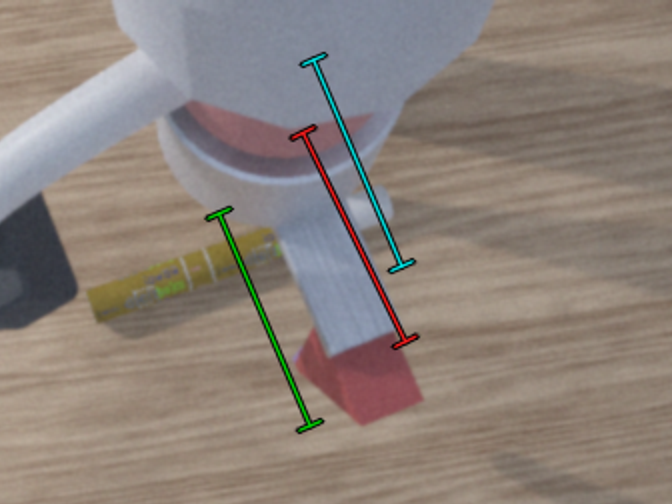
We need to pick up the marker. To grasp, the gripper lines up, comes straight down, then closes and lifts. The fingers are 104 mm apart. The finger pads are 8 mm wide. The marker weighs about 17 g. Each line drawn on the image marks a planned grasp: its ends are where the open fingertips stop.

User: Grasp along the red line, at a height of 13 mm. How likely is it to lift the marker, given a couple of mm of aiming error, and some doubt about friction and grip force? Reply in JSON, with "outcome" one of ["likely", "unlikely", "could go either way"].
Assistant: {"outcome": "unlikely"}
